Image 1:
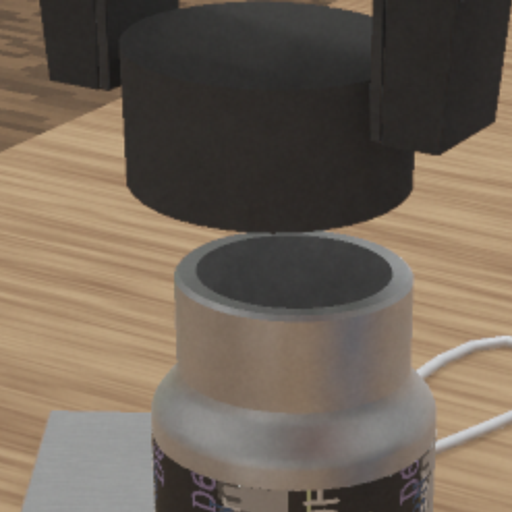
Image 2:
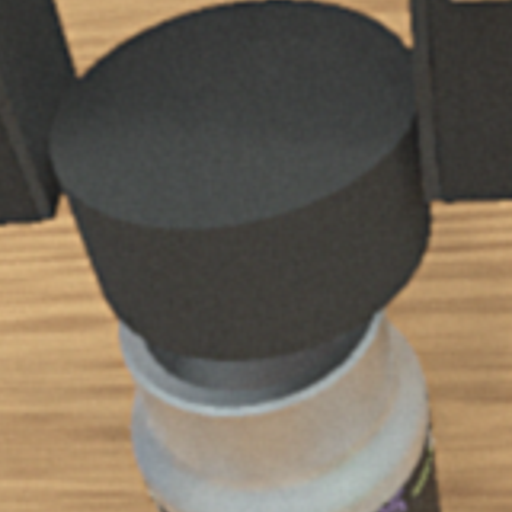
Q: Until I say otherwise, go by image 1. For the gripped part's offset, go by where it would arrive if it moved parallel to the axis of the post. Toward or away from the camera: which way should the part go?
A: Toward the camera
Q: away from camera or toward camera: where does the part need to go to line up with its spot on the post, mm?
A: toward camera, 2 mm
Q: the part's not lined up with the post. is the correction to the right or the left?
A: to the right
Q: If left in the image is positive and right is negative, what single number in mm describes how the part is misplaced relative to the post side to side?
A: +4 mm
